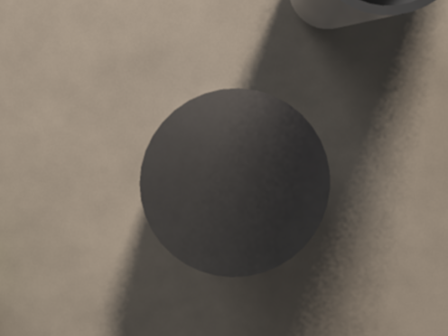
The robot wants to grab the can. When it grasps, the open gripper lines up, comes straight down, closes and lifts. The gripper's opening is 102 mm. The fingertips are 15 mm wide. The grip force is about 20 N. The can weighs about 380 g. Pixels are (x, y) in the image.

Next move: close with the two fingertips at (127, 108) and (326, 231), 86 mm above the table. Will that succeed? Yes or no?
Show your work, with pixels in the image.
Way in: clear.
The fingers overlap it by 24 mm from their tips.
Width at the pads: 73 mm
Once gripped, the pads press on it head-on.
Weight: about 380 g
Center of mass: (227, 170), 3 mm horizontally from the middle of where it's gripped
The pads can hold that.
Answer: Yes
